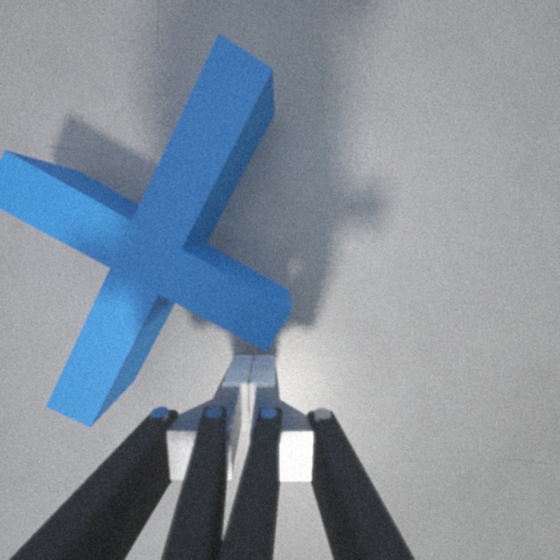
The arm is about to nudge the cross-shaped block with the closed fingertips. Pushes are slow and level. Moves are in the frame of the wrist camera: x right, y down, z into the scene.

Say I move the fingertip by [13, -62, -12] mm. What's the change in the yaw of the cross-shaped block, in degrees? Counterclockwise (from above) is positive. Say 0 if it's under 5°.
43

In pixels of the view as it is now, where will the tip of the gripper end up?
[284, 224]

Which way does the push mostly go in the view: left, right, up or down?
up

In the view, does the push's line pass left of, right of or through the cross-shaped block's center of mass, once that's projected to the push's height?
Right of it

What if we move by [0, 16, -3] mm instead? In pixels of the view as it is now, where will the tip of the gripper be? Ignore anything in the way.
[253, 416]

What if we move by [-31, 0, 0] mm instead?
[180, 374]
